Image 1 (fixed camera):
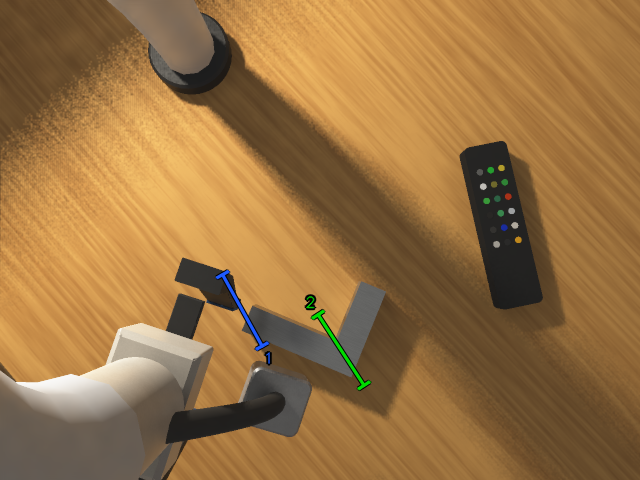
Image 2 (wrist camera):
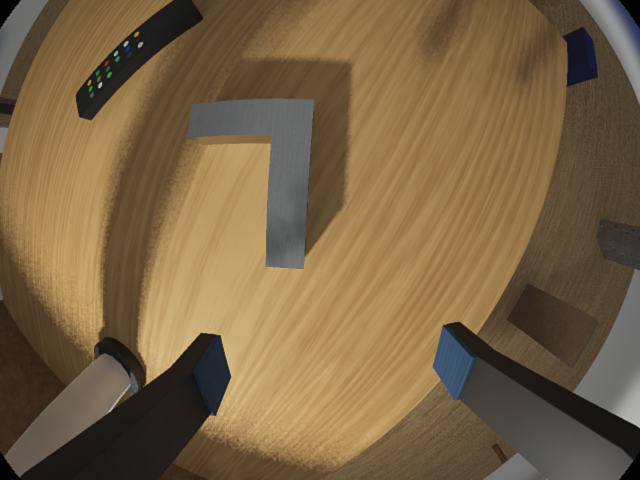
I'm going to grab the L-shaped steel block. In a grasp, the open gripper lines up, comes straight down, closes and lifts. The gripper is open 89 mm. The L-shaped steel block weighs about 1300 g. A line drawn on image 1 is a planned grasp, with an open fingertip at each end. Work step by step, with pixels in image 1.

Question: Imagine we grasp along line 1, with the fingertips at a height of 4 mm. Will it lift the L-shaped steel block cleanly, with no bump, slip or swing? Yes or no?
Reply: Open fingertips: (222, 274) and (262, 346)
Way in: clear.
The fingers overlap it by 27 mm from their tips.
They meet a corner or a slope.
That's too steep for friction to hold.
Answer: No
